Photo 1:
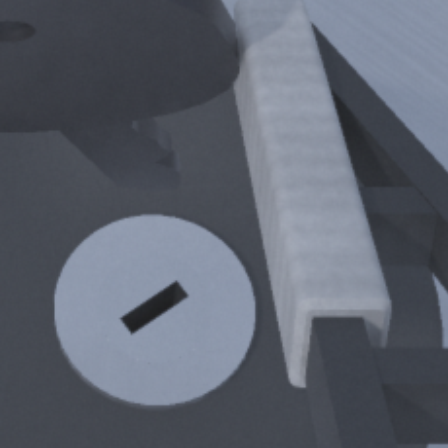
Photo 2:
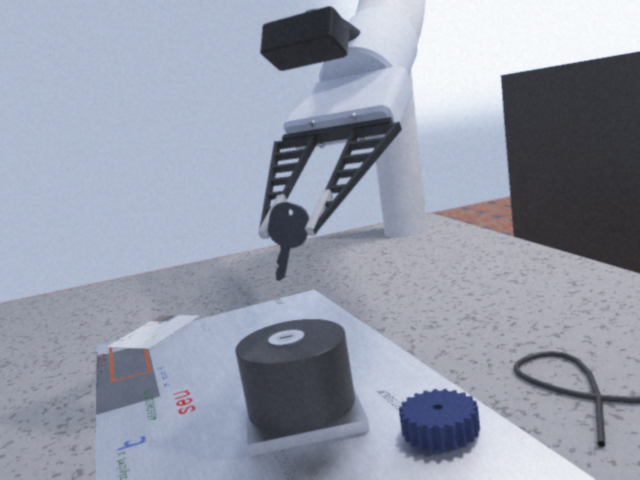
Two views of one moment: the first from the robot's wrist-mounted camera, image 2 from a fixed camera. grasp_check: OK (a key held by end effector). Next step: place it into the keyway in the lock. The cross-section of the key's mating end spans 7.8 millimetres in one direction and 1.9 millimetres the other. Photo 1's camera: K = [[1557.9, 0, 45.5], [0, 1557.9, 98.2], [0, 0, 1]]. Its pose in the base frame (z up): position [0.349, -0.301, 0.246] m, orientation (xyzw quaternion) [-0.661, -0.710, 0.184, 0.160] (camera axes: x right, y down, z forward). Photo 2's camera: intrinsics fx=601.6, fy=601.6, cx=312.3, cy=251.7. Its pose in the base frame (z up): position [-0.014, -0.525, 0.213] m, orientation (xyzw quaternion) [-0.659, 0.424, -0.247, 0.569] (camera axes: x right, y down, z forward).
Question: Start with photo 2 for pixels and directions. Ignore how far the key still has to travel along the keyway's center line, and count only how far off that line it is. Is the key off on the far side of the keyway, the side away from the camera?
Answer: Yes
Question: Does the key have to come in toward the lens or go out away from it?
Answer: in
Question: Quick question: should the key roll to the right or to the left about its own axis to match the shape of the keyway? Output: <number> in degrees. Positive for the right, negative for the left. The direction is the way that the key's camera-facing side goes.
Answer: 34
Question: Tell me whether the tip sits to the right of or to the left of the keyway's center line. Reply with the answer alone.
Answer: right
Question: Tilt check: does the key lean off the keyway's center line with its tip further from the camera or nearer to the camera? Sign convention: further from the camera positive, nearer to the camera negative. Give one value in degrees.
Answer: 2
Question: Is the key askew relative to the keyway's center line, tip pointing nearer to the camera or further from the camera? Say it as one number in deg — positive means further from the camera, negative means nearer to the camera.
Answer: 2
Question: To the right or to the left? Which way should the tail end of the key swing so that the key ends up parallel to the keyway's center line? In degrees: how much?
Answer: 19 degrees left
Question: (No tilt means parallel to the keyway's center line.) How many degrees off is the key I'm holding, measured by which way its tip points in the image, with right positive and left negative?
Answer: -19°
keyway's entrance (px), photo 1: [154, 307]
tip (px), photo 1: [165, 181]
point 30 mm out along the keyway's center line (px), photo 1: [167, 202]
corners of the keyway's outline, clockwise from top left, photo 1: [119, 318], [176, 280], [189, 296], [131, 334]
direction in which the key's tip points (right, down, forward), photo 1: [0.31, 0.31, 0.90]
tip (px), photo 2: [278, 280]
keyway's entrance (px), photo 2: [286, 337]
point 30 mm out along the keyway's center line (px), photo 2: [278, 294]
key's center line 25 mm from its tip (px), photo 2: [285, 243]
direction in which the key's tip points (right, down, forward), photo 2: [-0.18, 0.96, 0.23]
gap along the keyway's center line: 38.8 mm
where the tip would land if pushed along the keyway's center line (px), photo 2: [288, 336]
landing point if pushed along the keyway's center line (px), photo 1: [148, 320]
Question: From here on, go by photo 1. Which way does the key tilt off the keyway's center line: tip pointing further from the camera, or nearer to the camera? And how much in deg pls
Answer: 12 degrees further
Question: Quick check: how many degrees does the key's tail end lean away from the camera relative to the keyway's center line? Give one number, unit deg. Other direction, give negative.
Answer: -12
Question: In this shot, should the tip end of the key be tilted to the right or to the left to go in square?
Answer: It should be tilted to the left.
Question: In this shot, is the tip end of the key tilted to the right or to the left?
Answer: It's tilted to the right.
